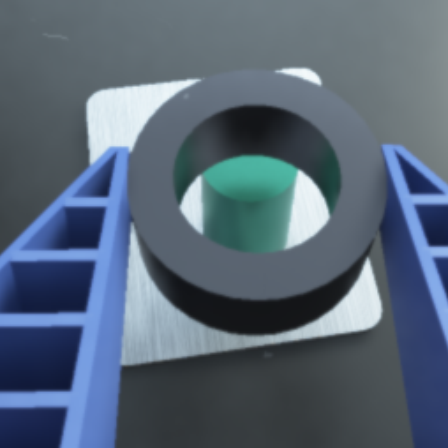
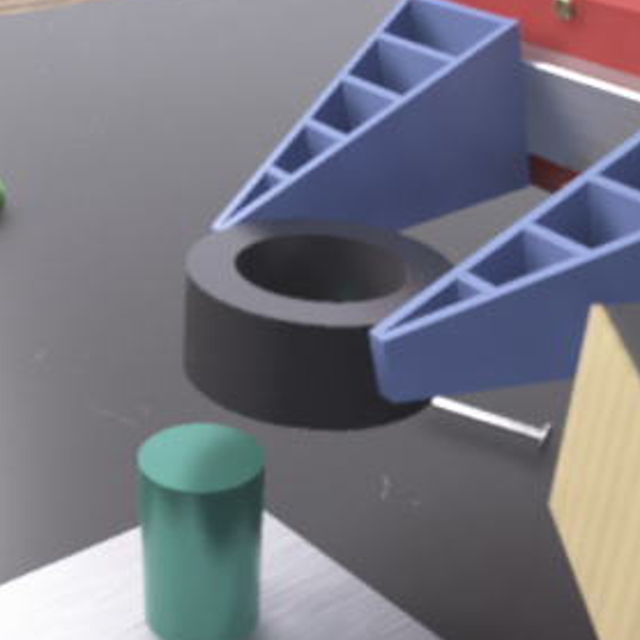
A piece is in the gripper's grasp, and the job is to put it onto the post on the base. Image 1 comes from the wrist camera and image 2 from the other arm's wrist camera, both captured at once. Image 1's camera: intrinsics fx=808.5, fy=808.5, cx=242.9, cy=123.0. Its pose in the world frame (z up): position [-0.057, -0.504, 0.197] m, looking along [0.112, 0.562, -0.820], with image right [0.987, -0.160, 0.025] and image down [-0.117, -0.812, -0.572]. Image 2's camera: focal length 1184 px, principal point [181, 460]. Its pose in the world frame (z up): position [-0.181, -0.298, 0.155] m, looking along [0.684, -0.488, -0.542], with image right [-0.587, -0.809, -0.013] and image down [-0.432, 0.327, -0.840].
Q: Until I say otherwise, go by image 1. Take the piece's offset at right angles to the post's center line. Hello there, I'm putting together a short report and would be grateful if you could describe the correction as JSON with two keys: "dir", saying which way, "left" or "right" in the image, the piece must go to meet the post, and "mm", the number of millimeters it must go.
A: {"dir": "left", "mm": 2}
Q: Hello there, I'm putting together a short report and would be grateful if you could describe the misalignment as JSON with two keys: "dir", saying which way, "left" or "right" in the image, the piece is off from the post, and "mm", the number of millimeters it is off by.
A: {"dir": "right", "mm": 2}
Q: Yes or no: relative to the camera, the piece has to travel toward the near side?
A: No
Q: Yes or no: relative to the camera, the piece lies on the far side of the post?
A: No
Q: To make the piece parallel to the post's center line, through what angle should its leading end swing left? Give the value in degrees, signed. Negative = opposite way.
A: 0
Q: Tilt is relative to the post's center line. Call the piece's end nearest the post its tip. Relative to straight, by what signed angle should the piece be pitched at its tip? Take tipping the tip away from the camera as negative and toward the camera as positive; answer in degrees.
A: +3°
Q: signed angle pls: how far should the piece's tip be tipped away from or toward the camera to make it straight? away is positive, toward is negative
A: -3°
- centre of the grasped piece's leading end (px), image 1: [254, 221]
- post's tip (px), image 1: [249, 158]
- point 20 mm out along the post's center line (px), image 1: [252, 107]
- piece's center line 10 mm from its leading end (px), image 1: [255, 198]
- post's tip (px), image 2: [201, 456]
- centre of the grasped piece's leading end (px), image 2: [311, 366]
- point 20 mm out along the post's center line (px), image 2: [200, 358]
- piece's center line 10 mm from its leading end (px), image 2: [316, 316]
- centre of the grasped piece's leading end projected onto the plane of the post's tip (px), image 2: [308, 424]
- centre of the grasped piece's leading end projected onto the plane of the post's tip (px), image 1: [251, 248]
